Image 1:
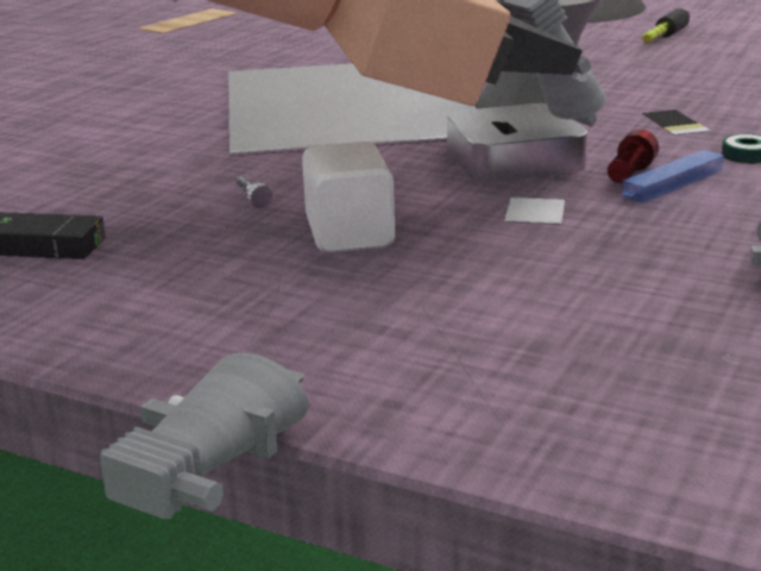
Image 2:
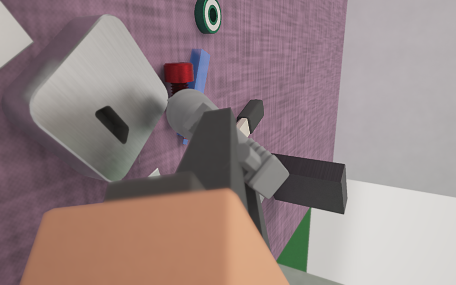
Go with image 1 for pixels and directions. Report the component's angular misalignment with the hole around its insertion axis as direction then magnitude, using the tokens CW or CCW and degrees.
CCW 14
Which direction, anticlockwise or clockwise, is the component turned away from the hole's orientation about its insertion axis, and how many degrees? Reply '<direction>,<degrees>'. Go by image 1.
anticlockwise,14
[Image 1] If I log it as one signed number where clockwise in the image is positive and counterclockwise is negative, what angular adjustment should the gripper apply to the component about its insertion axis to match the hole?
14°
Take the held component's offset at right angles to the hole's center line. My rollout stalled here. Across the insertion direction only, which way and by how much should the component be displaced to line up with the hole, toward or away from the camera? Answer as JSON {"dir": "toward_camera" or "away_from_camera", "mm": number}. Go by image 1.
{"dir": "away_from_camera", "mm": 8.6}
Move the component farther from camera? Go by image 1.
Yes
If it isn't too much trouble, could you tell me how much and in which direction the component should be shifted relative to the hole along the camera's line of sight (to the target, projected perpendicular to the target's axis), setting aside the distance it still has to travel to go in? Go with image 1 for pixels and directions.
8.6 mm away from the camera
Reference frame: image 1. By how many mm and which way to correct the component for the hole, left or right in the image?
32.4 mm left
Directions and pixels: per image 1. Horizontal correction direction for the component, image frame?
left
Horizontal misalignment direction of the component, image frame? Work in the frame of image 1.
right
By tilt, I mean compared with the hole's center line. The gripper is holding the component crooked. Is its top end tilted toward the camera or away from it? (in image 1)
toward
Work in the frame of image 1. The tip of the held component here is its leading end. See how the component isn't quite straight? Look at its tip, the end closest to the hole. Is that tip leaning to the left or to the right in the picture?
Right
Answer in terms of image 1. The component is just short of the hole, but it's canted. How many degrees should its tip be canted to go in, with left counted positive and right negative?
+23°
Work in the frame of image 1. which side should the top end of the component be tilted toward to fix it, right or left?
right
